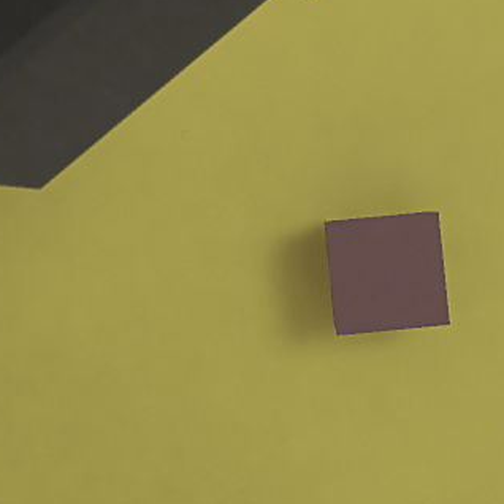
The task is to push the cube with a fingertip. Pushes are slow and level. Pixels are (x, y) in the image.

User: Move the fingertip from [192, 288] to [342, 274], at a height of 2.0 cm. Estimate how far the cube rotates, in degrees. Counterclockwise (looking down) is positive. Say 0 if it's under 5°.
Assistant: 0
